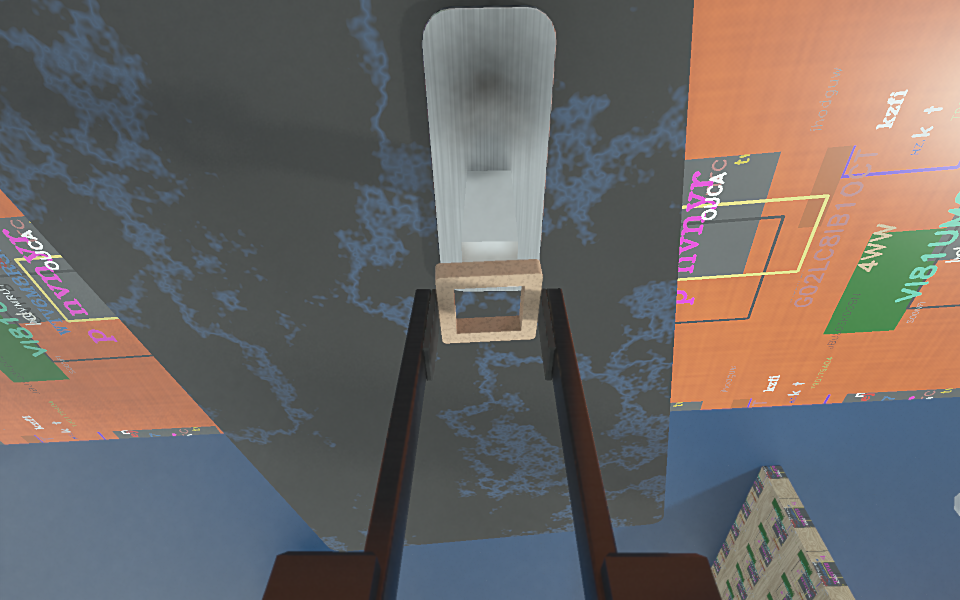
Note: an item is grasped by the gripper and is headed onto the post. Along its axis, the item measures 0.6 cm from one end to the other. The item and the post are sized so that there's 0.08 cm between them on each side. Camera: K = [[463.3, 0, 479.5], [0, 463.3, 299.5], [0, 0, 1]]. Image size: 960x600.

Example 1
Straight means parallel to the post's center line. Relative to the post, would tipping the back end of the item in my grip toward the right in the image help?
No
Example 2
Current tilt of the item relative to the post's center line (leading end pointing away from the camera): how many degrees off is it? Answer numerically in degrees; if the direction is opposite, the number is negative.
-10
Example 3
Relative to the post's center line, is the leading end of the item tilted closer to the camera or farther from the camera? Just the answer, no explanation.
Closer
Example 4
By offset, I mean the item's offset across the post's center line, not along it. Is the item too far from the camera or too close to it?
Too close to the camera, by 1.2 mm.
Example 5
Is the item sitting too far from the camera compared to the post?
No
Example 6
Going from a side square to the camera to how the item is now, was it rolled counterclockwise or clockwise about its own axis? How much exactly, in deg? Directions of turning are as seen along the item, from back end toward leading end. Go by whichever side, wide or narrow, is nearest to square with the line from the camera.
Clockwise, 3°
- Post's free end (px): x=489, y=265
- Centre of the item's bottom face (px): x=487, y=295
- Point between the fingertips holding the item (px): x=488, y=304
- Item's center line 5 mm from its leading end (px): x=488, y=309
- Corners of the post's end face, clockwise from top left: x=461, y=241, x=518, y=241, x=516, y=287, x=463, y=287
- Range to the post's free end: 14.2 cm
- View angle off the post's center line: 34°
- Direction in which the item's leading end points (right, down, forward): [-0.05, -0.74, 0.67]
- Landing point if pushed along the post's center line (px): x=487, y=262
